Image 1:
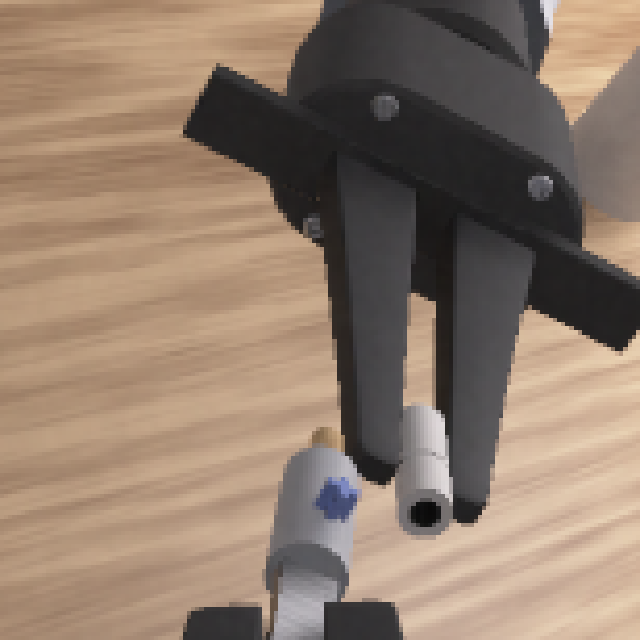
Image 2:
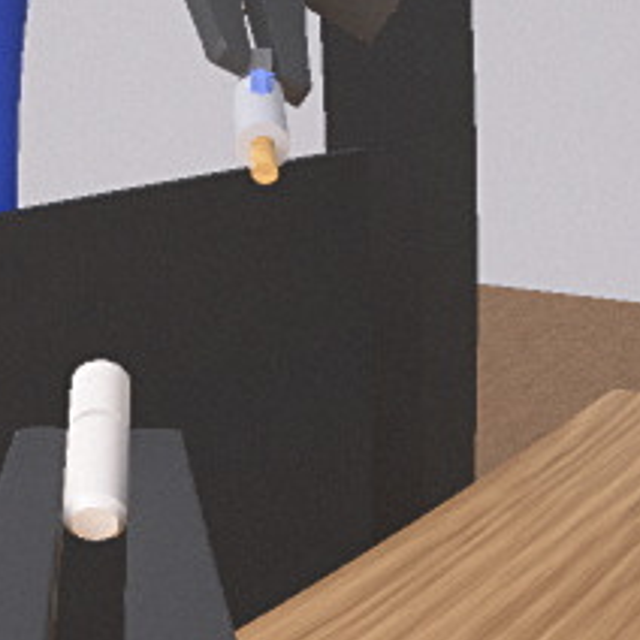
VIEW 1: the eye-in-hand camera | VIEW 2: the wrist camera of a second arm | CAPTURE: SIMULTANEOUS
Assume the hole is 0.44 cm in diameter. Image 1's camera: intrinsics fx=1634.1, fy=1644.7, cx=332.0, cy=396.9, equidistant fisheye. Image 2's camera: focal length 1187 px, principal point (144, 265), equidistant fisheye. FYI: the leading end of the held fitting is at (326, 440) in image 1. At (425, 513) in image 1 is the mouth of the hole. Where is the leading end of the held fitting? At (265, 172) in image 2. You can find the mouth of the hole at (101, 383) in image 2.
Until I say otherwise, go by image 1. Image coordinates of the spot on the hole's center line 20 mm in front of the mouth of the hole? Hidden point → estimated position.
(431, 592)
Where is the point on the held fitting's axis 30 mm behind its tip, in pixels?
(305, 582)
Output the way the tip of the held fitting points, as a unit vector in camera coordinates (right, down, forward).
[0.07, -0.45, 0.89]
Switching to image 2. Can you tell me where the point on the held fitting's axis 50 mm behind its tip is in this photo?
(254, 54)
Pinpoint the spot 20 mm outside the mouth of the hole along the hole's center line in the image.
(105, 302)
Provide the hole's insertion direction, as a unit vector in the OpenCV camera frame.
[0.00, 0.54, -0.84]
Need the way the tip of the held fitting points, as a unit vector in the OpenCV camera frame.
[-0.05, 0.52, -0.85]
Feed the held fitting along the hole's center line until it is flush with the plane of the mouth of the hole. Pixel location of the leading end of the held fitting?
(284, 277)
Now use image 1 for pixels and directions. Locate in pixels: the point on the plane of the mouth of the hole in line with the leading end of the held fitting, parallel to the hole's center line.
(329, 337)
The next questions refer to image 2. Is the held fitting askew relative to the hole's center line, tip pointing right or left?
Left
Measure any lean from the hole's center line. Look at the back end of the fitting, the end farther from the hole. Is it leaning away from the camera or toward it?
Away
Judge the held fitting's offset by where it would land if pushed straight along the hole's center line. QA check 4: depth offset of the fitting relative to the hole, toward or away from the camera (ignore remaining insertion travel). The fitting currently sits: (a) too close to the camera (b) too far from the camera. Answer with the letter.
a
